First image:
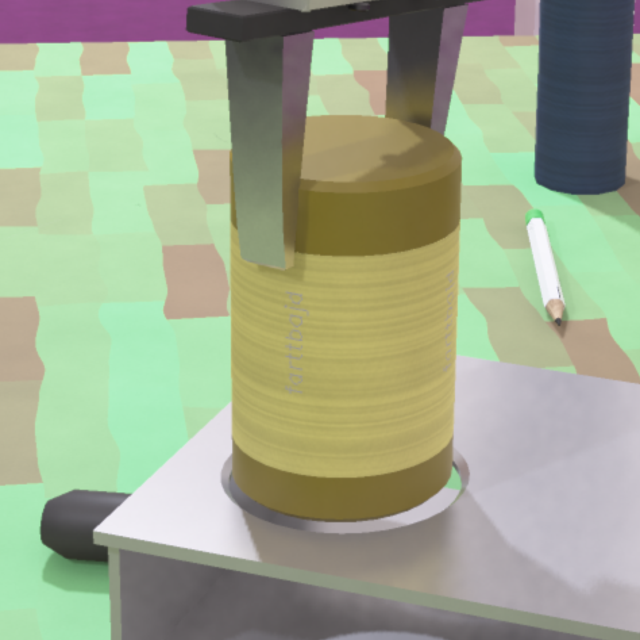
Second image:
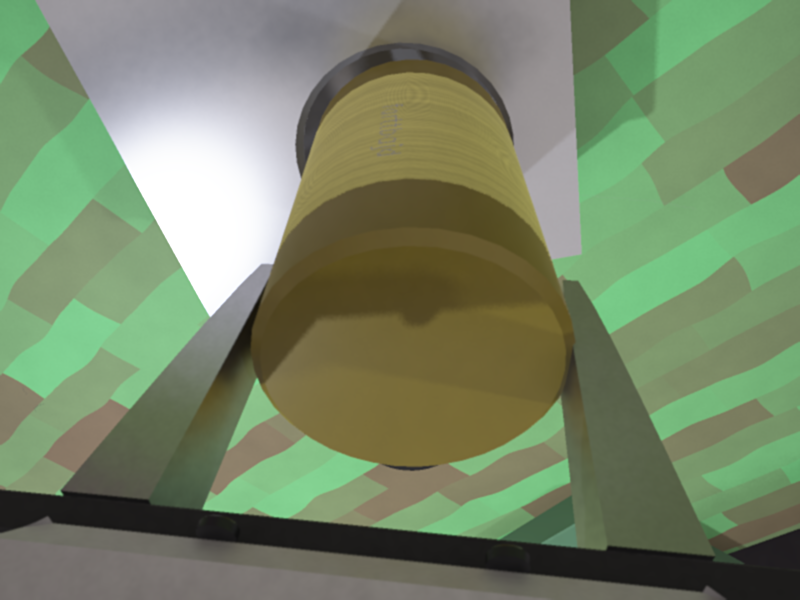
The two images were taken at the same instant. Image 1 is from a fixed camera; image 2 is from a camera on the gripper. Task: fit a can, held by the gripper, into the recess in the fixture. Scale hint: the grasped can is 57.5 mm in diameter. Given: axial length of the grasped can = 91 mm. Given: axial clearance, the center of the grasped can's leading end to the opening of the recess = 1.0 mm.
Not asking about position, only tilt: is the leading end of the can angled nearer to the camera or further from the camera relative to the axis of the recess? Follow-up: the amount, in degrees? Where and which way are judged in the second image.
0.0 degrees
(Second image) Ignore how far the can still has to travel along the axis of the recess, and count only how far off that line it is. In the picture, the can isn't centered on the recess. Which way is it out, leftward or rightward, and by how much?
Rightward, 2 mm
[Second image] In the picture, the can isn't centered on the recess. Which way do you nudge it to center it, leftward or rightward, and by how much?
Leftward, 2 mm
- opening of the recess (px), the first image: (346,472)
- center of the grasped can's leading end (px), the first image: (342,473)
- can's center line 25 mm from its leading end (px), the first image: (343,386)
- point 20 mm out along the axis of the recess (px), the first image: (346,404)
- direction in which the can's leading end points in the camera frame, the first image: [-0.06, 0.94, 0.33]
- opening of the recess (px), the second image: (404,157)
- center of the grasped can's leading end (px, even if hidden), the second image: (412,157)
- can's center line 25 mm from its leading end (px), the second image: (412,197)
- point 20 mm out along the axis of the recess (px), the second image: (403,188)
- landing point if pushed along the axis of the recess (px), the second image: (412,156)
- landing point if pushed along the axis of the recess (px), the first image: (342,476)
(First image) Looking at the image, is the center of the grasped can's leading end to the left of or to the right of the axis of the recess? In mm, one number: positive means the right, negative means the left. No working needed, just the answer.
-1
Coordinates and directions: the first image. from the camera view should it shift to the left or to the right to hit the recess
to the right
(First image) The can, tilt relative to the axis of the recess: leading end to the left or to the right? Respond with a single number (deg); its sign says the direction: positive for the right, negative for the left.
0.0
